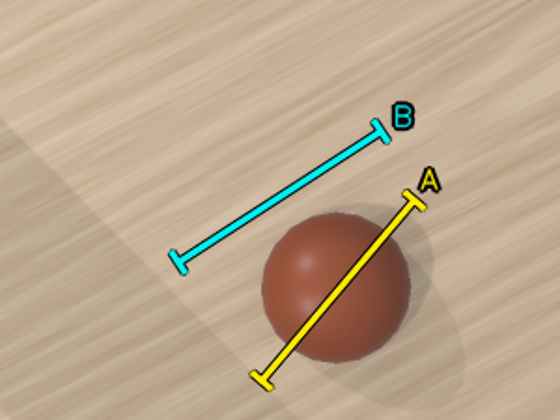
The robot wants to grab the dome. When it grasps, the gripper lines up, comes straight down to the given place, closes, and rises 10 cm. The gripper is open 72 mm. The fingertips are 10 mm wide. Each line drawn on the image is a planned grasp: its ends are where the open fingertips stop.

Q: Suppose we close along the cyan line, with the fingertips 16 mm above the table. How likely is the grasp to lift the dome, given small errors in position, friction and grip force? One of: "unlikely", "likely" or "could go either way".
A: unlikely
